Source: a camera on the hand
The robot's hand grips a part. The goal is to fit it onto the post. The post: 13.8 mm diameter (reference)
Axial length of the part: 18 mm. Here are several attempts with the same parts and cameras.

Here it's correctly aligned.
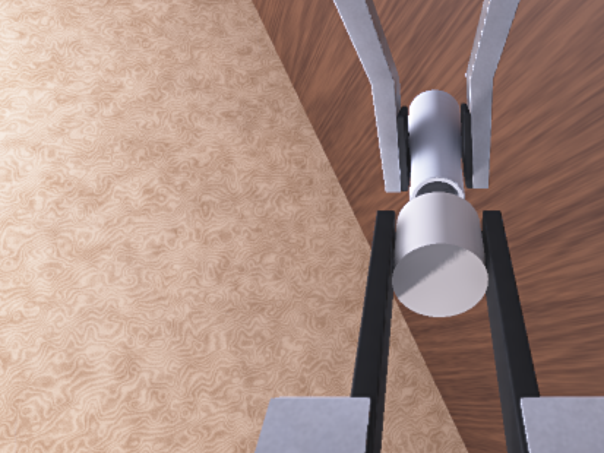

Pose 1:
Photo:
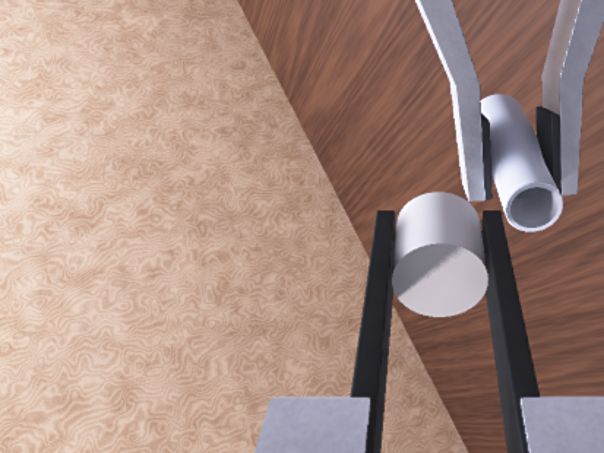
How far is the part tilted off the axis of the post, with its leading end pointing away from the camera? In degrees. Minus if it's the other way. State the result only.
-1
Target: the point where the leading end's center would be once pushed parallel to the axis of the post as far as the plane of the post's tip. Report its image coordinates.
(437, 222)

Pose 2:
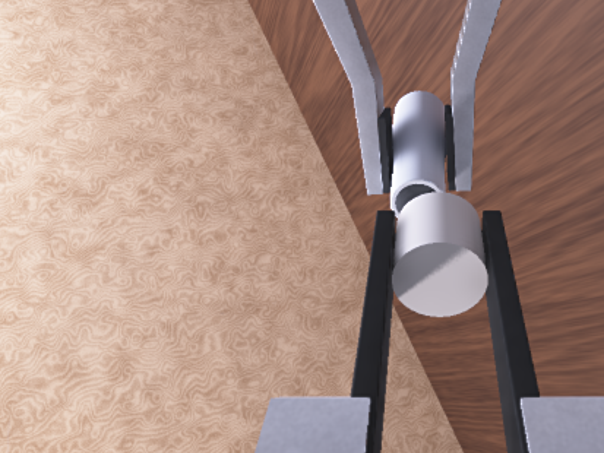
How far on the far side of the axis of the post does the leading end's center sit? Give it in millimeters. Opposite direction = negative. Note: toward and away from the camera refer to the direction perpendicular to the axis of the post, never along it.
0.4
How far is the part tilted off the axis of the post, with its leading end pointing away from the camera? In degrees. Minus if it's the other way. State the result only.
1
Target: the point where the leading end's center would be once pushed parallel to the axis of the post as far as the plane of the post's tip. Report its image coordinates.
(437, 204)

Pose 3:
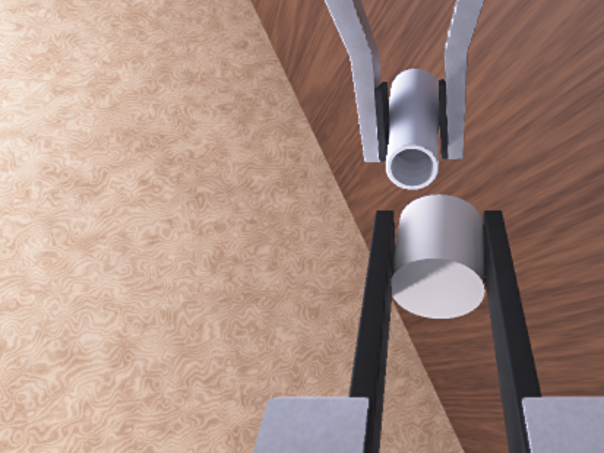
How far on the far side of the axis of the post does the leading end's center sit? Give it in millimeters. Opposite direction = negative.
3.7
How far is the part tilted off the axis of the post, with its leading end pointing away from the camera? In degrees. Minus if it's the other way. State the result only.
-9
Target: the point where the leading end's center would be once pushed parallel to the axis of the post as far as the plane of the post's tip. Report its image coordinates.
(439, 179)

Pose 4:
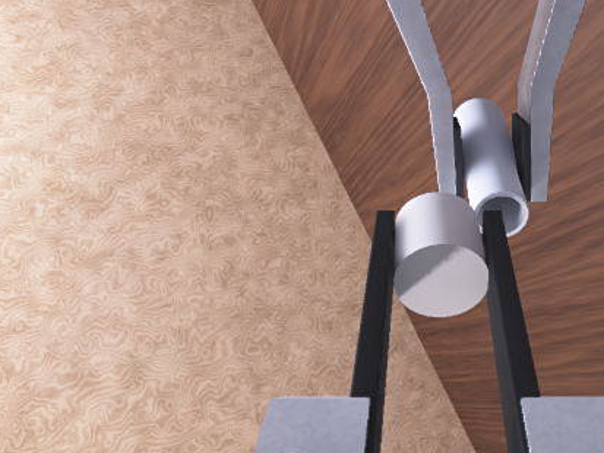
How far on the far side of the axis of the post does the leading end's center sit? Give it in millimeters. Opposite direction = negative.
-3.3
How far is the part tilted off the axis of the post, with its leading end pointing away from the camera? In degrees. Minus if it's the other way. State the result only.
0
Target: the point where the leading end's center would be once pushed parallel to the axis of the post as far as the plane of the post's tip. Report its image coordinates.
(435, 213)

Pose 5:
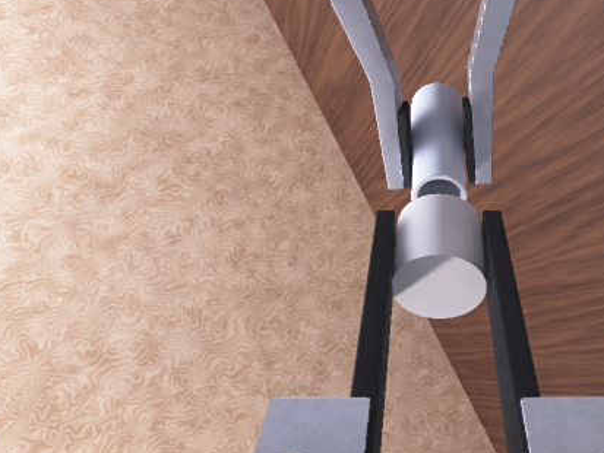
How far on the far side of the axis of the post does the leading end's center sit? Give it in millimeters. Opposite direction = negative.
0.0
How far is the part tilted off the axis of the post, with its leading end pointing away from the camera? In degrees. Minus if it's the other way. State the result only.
-5
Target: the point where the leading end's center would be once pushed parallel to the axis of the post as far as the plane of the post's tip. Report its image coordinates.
(438, 198)

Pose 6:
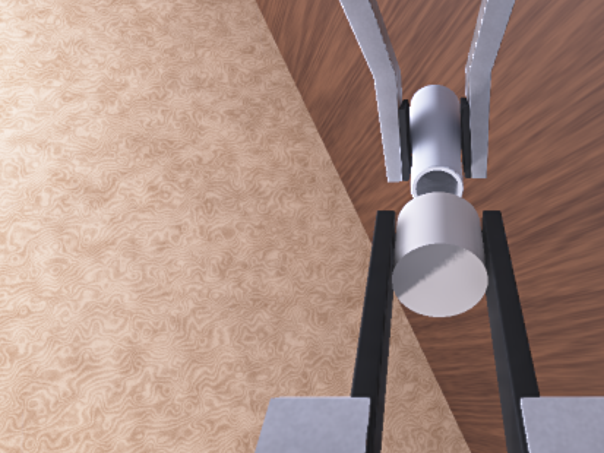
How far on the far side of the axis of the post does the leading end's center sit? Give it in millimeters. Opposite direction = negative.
-0.6
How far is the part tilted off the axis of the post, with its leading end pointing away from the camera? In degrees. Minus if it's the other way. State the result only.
0
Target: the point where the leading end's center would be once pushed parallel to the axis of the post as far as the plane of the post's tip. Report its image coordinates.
(437, 186)

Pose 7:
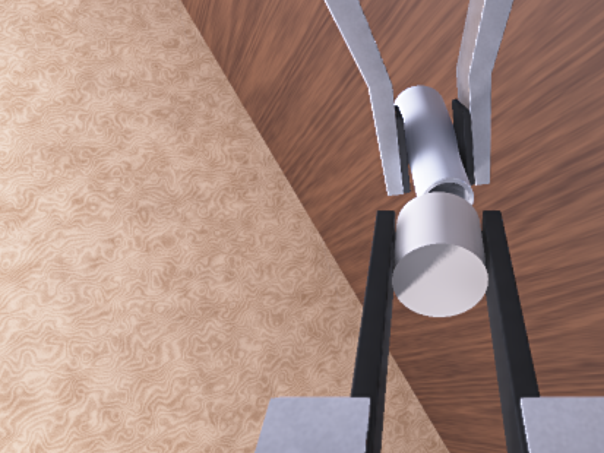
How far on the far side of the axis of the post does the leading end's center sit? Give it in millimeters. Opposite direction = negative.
-0.9
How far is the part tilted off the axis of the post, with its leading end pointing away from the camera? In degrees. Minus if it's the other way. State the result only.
4
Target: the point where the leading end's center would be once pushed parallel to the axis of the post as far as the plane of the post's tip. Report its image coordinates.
(432, 202)
